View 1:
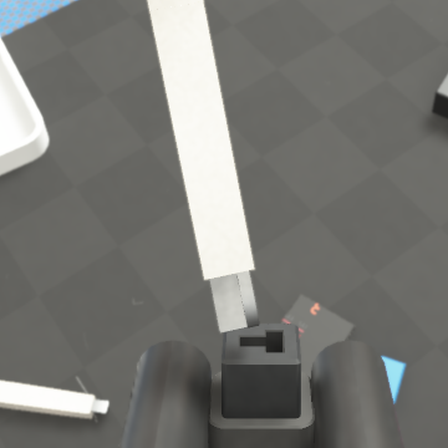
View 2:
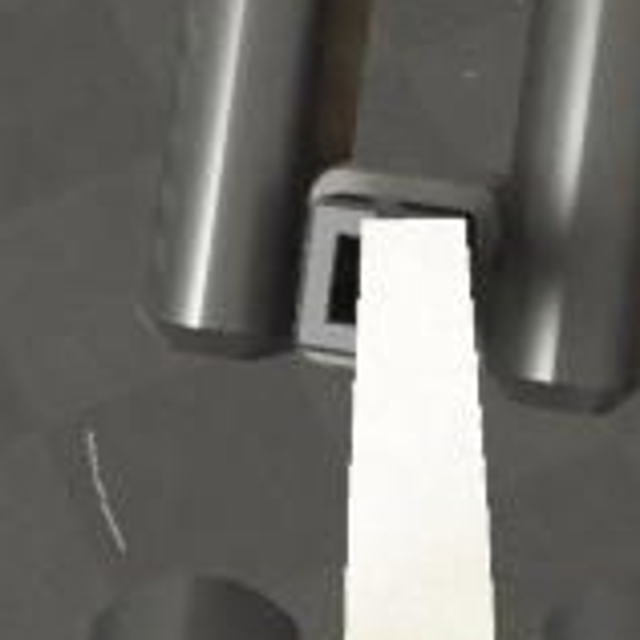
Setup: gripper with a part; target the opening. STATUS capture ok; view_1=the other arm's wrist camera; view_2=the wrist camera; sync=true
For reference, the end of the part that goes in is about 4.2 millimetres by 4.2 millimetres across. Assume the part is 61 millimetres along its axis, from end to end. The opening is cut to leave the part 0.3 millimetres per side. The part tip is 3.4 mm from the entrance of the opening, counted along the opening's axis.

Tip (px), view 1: (239, 327)
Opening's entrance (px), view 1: (261, 340)
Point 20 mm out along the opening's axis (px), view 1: (261, 166)
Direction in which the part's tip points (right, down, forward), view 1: [0.20, 0.97, -0.15]
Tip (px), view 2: (414, 230)
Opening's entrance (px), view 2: (375, 284)
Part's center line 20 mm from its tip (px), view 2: (416, 412)
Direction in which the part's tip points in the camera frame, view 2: [0.03, -0.30, 0.95]
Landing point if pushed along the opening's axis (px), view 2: (424, 226)
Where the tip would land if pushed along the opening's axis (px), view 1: (239, 357)
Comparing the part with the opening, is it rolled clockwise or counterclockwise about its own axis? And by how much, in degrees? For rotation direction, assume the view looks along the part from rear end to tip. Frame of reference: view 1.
Counterclockwise, 6.3°
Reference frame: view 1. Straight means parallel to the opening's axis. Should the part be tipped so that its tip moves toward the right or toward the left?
Its tip should move toward the left.
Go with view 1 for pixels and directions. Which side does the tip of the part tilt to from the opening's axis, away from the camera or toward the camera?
Toward
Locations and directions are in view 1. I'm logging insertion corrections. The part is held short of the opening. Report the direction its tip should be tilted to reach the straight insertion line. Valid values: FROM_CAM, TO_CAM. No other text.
FROM_CAM
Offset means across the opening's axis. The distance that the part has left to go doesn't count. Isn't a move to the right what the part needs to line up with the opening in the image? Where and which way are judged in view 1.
Yes
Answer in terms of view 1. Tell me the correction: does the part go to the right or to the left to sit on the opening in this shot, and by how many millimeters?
To the right, 2 millimeters
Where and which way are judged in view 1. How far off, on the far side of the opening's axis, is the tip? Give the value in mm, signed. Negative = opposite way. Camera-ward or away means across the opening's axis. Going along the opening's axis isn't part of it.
-3
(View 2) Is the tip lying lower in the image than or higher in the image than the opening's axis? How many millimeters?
Higher, 3 mm
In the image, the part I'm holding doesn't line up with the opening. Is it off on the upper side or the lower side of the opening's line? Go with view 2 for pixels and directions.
upper
